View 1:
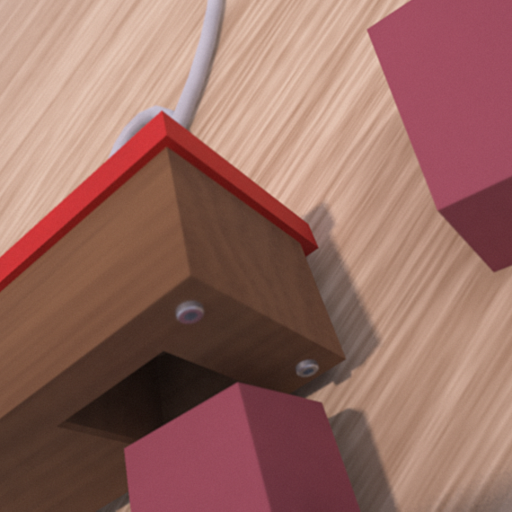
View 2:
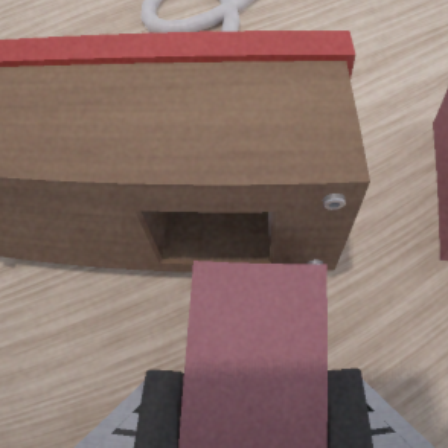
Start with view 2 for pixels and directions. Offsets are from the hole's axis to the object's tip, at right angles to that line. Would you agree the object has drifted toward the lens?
No
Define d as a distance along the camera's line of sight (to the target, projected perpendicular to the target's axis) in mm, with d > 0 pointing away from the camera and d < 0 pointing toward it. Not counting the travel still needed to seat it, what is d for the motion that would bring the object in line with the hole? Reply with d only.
-3.5
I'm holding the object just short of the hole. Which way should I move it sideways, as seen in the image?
Left.
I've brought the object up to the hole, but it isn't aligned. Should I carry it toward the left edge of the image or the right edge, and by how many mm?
The left edge, 10.2 mm
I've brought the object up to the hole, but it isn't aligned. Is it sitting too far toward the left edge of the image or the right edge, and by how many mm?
The right edge, 10.2 mm
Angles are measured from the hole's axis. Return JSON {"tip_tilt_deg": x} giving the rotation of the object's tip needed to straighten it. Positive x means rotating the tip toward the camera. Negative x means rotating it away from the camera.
{"tip_tilt_deg": -6.5}
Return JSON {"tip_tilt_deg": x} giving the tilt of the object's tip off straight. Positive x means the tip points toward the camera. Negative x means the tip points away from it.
{"tip_tilt_deg": 6.5}
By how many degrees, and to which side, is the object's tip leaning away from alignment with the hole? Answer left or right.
2.0 degrees, right
